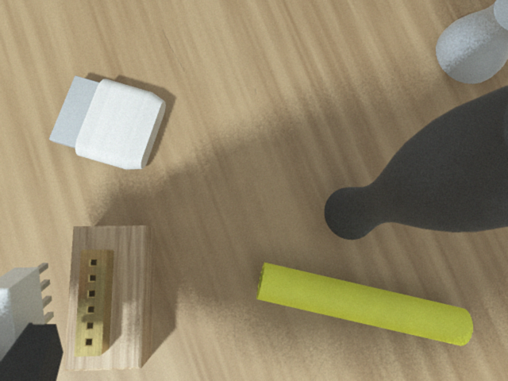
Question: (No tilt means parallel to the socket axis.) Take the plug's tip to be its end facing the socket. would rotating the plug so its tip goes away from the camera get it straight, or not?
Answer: yes
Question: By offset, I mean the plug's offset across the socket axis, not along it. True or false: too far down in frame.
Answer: False
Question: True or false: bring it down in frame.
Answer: True
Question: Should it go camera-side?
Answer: Yes.
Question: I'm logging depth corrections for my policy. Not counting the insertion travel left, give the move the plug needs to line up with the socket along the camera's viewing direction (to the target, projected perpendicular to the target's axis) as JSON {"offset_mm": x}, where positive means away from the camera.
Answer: {"offset_mm": -6.2}
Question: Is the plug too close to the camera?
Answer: No.
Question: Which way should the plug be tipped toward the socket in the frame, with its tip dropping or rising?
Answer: dropping
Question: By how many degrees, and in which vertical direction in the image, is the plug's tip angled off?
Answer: 20° up
